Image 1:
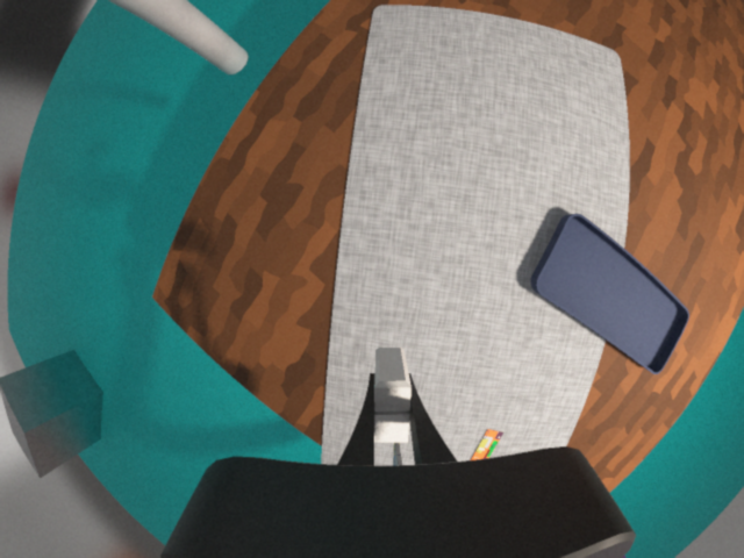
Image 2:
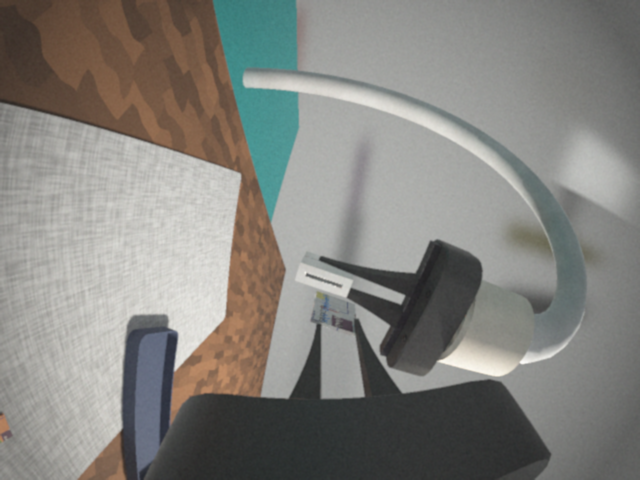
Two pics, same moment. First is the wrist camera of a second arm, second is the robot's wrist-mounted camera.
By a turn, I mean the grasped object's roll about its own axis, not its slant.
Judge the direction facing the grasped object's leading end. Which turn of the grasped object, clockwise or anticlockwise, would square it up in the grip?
clockwise
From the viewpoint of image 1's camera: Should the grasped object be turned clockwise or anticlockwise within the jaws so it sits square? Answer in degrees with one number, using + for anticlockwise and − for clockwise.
-22
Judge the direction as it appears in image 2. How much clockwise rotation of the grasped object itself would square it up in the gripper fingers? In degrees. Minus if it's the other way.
-22
